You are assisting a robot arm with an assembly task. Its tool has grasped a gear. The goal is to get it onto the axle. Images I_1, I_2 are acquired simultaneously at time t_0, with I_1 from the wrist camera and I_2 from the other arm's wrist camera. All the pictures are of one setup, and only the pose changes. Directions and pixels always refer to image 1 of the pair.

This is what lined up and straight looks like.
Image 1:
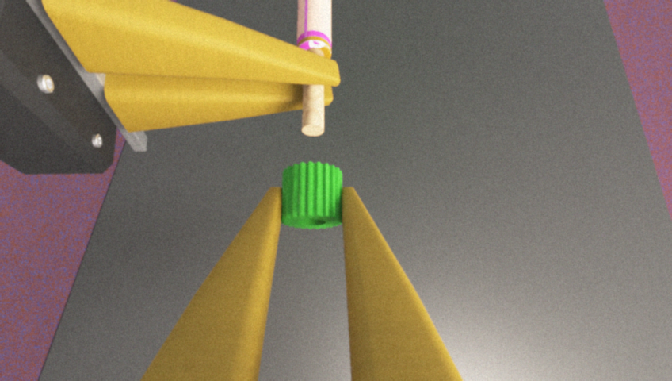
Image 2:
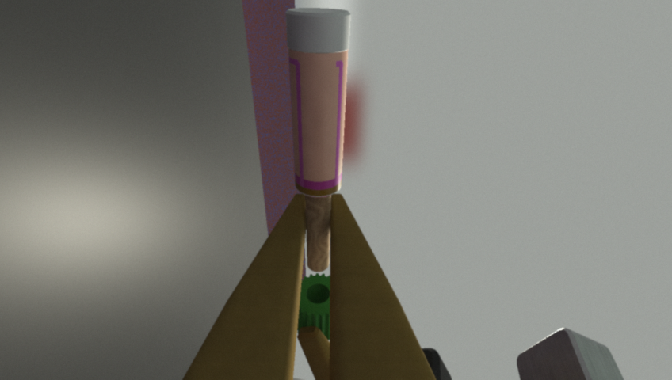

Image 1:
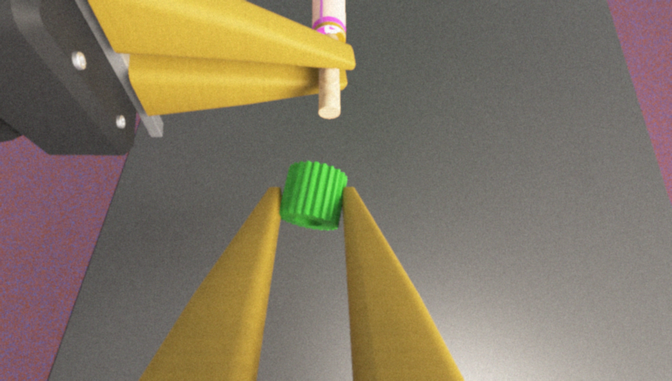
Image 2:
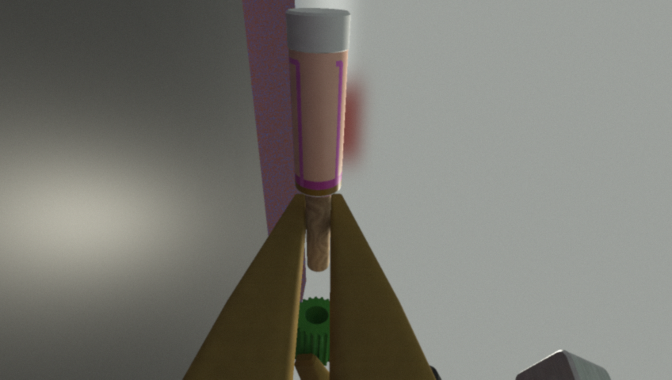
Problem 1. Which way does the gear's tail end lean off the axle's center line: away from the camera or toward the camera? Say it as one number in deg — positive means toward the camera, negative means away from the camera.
0
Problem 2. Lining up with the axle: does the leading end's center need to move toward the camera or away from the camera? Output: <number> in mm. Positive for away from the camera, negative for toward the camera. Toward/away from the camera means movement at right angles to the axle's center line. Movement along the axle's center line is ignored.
0.6
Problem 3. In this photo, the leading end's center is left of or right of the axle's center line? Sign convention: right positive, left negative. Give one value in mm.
-4.6
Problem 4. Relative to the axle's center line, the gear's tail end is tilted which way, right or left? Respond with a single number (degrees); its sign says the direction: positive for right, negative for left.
-11
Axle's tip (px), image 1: (329, 112)
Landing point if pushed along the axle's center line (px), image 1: (318, 111)
